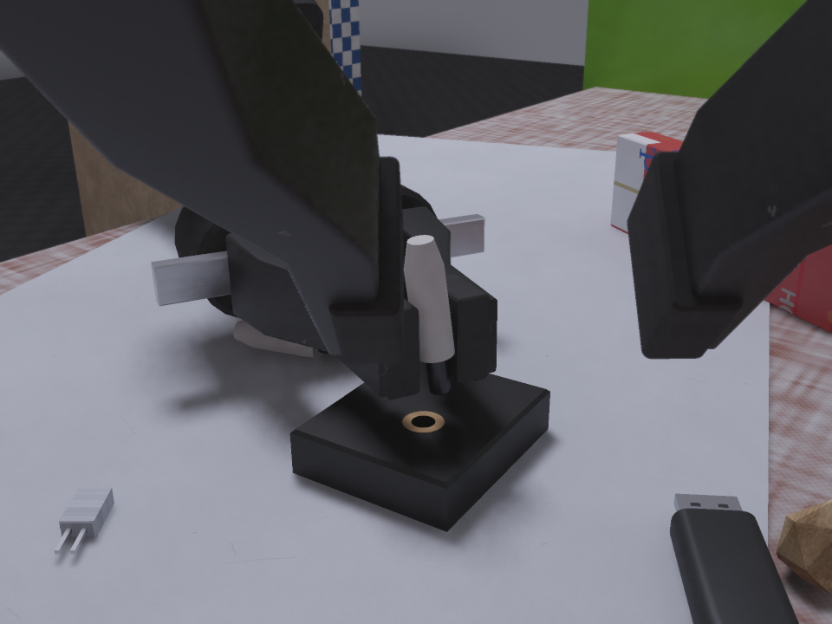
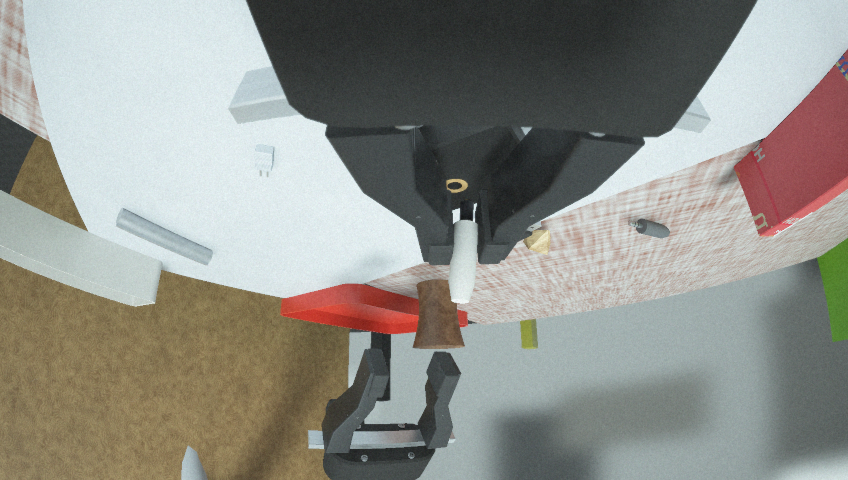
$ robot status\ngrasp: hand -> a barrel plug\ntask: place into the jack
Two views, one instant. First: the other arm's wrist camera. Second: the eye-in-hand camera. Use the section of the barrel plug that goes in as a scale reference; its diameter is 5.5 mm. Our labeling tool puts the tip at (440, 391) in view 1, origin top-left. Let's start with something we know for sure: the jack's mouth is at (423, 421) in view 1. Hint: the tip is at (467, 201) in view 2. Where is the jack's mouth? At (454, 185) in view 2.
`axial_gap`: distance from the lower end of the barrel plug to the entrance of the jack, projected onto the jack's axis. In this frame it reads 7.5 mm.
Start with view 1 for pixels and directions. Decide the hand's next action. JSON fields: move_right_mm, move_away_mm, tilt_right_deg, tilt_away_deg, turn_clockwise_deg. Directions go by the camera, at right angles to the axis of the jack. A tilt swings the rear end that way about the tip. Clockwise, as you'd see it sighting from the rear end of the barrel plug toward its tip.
{"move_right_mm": -4.3, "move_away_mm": -2.0, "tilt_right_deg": 7, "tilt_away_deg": 2, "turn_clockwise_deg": 0}
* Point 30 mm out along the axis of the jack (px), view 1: (422, 313)
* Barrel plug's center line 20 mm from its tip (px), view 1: (431, 320)
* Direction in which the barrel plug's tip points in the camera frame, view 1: [0.13, 0.90, 0.42]
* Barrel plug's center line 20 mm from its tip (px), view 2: (464, 246)
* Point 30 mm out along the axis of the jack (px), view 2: (458, 253)
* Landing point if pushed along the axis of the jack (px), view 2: (466, 185)
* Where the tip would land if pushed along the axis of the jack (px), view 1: (440, 417)
